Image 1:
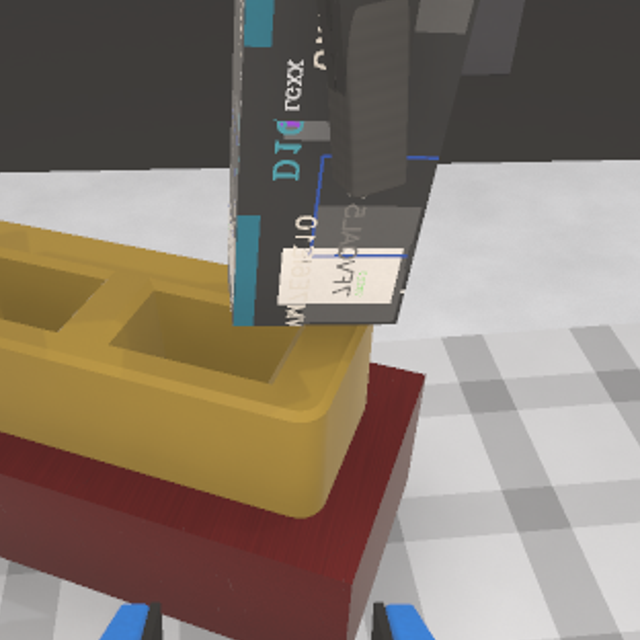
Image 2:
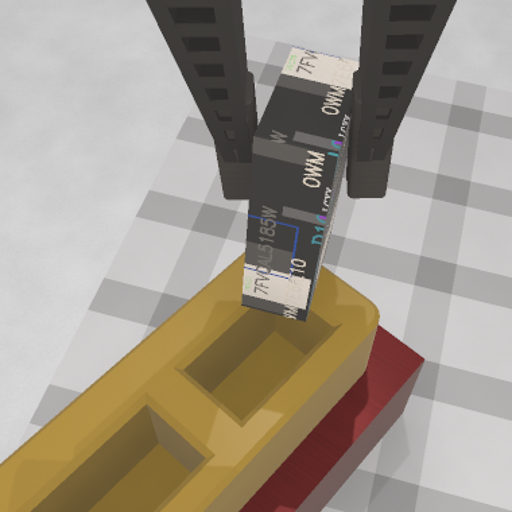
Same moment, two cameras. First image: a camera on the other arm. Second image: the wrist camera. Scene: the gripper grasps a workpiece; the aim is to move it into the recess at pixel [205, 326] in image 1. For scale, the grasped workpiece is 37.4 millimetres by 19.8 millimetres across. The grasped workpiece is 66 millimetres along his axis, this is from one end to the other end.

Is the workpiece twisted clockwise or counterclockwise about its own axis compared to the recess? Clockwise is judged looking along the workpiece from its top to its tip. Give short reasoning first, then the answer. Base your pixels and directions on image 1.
Across its tip, its midline runs from [229, 299] to [387, 298]
Matched to the recess, that would run from [236, 277] to [386, 321]
So it's rolled about 27° counterclockwise
Final answer: Counterclockwise
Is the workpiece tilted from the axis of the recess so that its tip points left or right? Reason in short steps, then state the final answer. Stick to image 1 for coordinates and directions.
Tip at [309, 299]
30 mm back along its center line: [325, 179]
If it were straight, that would be at [311, 177]
The difference has a component of 14.0 px right
At about 4.92 px/mm, that's 14.0 / 4.92 = 2.8 mm
Its top leans asin(2.8 / 30) = 5° that way, so its tip points left
Final answer: Left
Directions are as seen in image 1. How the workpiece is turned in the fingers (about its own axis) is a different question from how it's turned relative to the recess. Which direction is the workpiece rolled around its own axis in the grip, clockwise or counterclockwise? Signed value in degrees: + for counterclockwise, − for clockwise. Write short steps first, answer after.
Across its tip, its midline runs from [229, 299] to [387, 298]
Square in the fingers, that would run from [233, 311] to [381, 287]
So it's rolled about 14° clockwise
Final answer: -14
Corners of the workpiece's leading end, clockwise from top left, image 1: [227, 274], [378, 273], [396, 325], [232, 327]
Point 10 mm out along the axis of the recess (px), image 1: [201, 292]
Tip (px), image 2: [288, 267]
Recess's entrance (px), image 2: [260, 344]
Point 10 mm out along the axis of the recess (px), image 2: [260, 328]
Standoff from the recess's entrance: 7.2 mm
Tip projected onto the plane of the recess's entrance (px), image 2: [287, 280]
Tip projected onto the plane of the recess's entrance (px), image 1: [309, 323]
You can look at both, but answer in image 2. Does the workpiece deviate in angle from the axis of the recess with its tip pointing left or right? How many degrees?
3 degrees left
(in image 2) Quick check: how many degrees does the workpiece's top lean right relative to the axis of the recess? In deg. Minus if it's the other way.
+3
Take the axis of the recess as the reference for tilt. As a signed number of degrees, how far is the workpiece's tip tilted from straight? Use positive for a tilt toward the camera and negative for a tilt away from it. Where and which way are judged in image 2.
+5°
